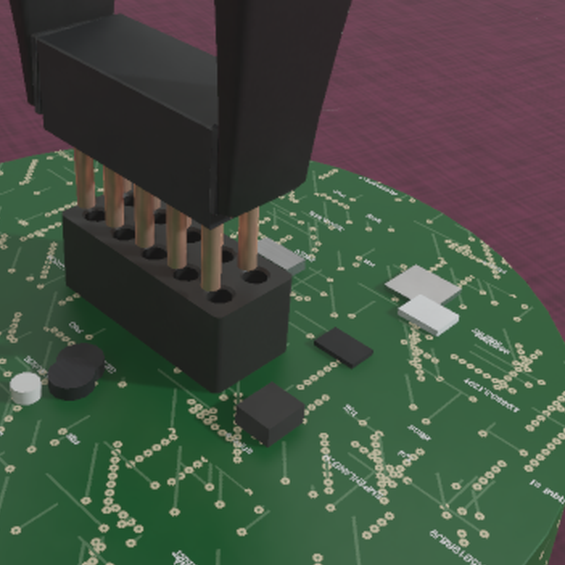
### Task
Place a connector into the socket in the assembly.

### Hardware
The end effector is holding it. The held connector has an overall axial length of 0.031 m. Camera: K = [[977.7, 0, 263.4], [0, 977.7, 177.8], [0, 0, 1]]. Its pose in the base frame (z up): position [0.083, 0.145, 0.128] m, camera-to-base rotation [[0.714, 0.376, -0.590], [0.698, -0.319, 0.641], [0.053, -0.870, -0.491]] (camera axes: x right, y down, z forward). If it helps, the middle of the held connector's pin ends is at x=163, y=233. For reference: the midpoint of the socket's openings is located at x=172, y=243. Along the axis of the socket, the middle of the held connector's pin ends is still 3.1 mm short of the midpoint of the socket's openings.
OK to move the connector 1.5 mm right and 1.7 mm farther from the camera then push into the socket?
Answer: Yes. It's already straight, so go ahead.
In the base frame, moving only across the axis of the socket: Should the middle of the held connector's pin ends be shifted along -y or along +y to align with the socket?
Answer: +y
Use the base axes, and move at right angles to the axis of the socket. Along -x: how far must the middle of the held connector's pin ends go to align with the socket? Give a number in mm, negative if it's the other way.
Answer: 0.2
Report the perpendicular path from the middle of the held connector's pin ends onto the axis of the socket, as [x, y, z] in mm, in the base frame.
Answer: [-0.2, 2.3, 0.0]
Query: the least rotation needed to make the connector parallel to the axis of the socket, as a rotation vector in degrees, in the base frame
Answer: [-2, 0, 0]
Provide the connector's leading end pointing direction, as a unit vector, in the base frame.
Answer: [-0.01, 0.03, -1.00]
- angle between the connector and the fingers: 2°
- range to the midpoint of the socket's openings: 16.9 cm
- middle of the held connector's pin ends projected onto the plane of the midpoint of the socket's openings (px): x=163, y=248
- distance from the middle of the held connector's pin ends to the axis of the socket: 2.3 mm
